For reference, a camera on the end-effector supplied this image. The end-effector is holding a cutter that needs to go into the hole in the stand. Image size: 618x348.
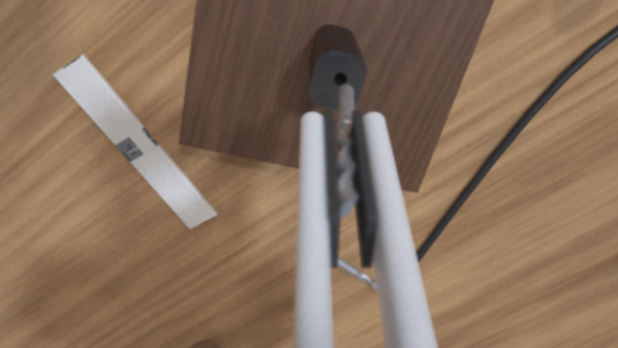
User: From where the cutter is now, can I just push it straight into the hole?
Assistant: No. Swing the cutter's back end 4° right, pivoting on its leading end. Move the cutter 1.0 mm left and 1.4 mm away from the camera. Then push it straight in.
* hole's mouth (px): (340, 79)
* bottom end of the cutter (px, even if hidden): (346, 90)
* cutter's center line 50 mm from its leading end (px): (346, 185)
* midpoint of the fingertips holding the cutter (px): (341, 133)
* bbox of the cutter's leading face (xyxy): [340, 85, 351, 96]
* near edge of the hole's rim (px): (339, 72)
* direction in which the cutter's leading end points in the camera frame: [0.07, -0.41, 0.91]
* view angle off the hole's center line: 19°
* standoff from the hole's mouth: 14.9 mm
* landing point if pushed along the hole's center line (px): (342, 74)
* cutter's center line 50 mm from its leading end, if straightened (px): (365, 185)
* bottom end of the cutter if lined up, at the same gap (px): (343, 95)
